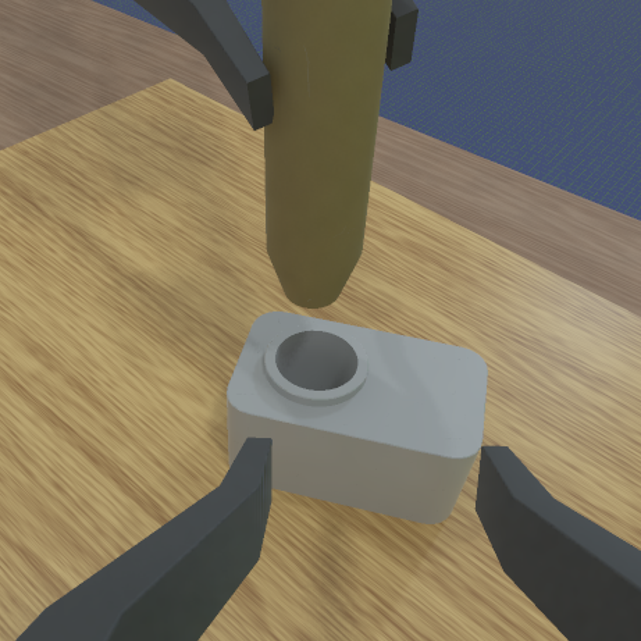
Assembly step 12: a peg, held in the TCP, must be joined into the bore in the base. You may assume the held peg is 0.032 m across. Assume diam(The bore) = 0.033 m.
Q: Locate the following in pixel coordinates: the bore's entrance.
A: (316, 359)
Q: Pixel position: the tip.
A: (312, 289)
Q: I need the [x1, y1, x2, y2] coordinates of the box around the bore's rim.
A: [275, 330, 357, 390]
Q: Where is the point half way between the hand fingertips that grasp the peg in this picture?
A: (333, 72)
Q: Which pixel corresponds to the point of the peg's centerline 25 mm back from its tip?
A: (315, 230)
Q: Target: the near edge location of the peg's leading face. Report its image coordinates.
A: (309, 308)
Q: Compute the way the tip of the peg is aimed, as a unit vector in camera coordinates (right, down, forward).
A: [0.00, 0.61, 0.79]
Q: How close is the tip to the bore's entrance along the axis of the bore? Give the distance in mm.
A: 37.3 mm
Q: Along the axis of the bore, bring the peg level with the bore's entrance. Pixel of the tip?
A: (304, 362)
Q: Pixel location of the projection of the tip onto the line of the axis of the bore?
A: (325, 286)
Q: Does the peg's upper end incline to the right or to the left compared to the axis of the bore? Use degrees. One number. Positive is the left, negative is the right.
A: 2
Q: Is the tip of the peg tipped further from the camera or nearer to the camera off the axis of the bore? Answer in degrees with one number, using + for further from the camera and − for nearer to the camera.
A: 1
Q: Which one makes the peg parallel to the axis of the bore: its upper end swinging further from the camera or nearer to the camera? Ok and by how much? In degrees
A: 1 degree further
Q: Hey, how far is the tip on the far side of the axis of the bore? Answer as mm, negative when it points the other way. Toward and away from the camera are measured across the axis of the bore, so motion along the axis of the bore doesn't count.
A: -2.2
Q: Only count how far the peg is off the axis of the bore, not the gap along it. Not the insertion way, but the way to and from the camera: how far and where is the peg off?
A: 2.2 mm too close to the camera
